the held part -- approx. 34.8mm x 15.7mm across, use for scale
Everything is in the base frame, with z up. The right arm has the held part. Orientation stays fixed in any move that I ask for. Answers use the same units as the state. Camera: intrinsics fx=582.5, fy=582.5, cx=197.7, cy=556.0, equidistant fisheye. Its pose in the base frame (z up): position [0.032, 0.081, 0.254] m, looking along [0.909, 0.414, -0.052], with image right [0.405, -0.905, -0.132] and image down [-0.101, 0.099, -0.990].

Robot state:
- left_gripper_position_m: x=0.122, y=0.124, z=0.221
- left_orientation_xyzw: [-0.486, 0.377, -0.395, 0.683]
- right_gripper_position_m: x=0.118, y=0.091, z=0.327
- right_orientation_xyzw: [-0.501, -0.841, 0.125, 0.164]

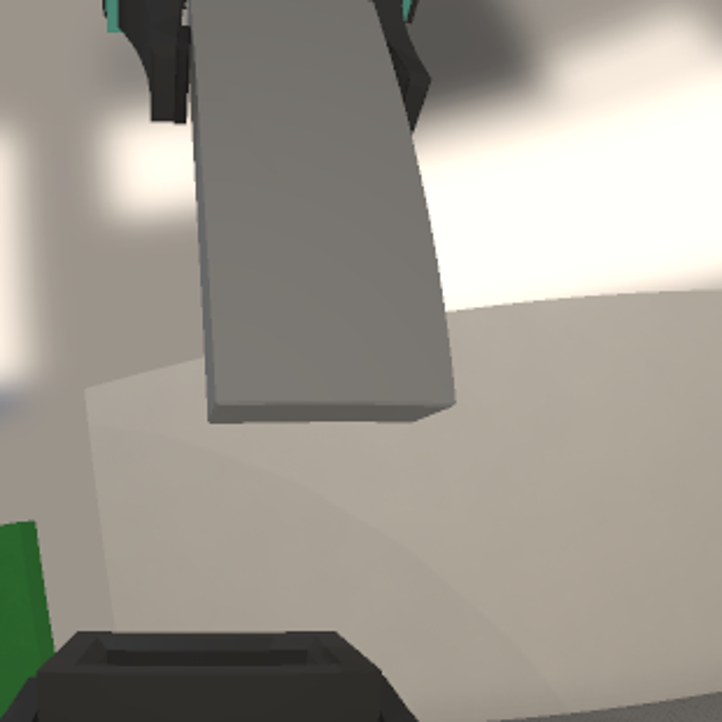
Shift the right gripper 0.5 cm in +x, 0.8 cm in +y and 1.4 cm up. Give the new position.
x=0.123, y=0.099, z=0.341
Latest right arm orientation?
[-0.501, -0.841, 0.125, 0.164]
